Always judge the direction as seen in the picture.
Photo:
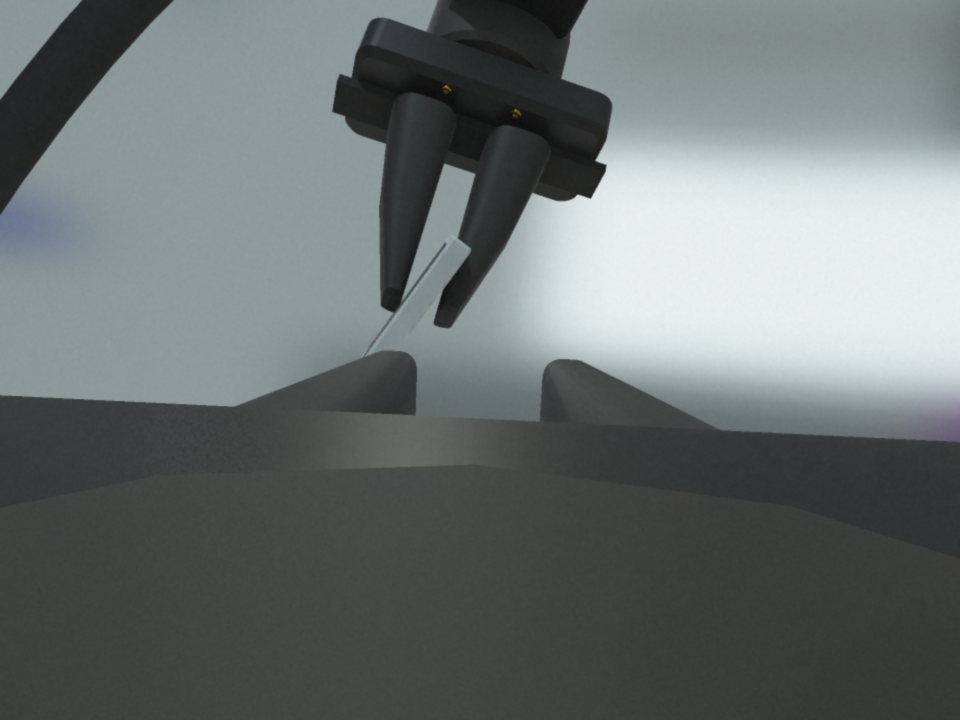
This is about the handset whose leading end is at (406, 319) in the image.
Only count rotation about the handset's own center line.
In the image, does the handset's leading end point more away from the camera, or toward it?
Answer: Toward
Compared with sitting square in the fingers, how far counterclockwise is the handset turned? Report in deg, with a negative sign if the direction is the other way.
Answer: -19
